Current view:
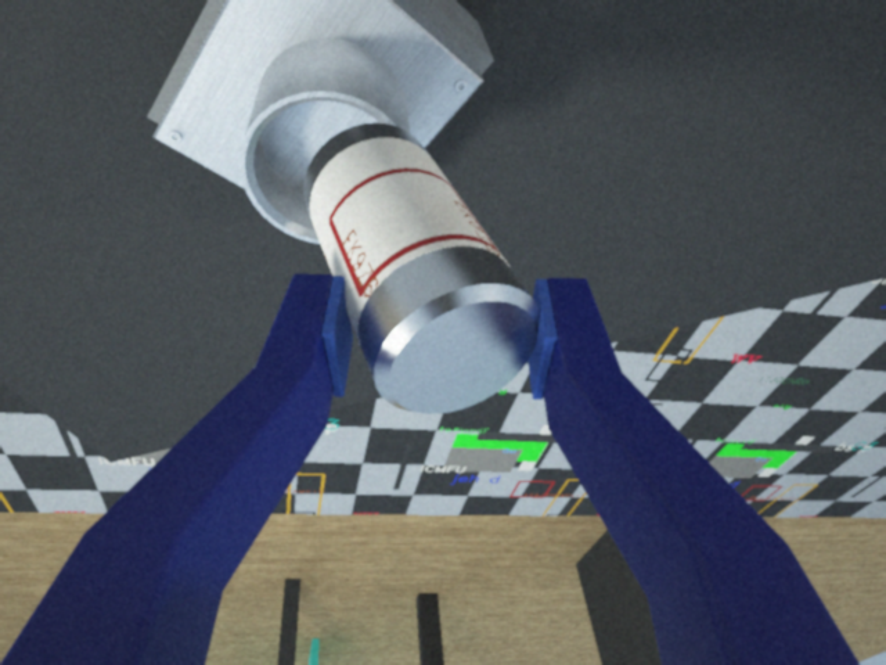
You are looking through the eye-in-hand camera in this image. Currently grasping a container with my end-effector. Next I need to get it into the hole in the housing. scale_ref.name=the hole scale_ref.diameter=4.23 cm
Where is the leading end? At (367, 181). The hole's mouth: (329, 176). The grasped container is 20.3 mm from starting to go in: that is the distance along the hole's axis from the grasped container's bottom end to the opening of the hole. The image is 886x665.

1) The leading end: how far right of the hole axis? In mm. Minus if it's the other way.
10
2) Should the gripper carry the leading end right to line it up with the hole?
no
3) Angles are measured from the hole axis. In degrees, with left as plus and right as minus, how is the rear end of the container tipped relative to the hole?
-15°
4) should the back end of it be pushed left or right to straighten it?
left
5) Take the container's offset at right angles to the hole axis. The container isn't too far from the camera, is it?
No, it isn't.
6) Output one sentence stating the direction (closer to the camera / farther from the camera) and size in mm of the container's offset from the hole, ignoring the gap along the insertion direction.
The container is 12 mm closer to the camera.
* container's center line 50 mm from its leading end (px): (438, 313)
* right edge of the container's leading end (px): (420, 178)
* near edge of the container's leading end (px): (369, 127)
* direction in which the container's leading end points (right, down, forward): [-0.36, -0.67, 0.65]
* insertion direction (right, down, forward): [-0.10, -0.71, 0.69]
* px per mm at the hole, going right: 3.6
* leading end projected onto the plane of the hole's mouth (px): (366, 141)
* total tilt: 15°
